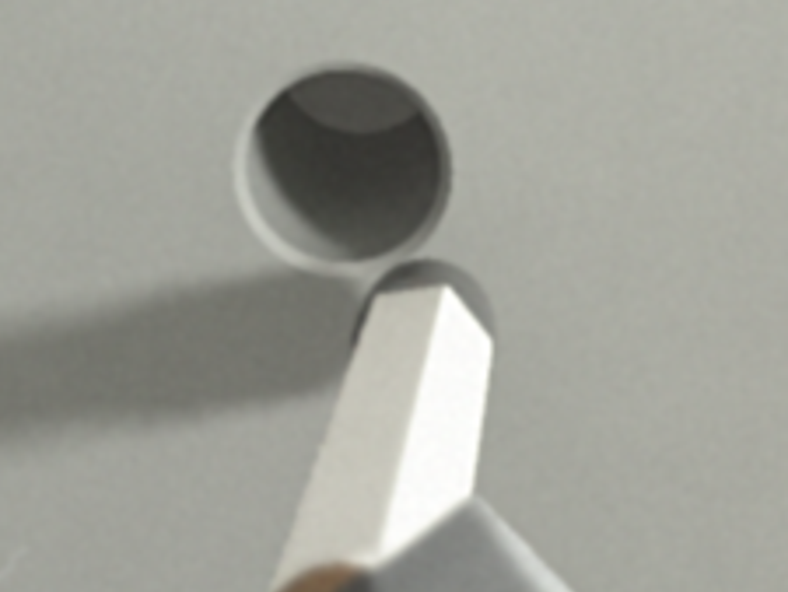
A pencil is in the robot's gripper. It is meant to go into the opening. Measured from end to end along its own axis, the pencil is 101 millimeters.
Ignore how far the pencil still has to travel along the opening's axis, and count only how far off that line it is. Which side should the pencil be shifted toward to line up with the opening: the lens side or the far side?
the lens side
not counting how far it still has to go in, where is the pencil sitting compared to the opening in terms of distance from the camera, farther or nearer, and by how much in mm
farther, 8 mm
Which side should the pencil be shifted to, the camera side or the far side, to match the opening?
The camera side, 8 mm.
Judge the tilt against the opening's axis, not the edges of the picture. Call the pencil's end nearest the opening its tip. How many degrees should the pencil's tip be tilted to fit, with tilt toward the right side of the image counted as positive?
-2.4°
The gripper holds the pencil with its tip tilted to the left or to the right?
The tip is tilted to the right.
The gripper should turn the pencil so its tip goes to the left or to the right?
So the tip goes to the left.
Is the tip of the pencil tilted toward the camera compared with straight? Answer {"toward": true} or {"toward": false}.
{"toward": false}
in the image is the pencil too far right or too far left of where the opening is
too far right
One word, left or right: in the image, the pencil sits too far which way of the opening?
right
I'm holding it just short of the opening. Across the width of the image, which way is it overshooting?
To the right.
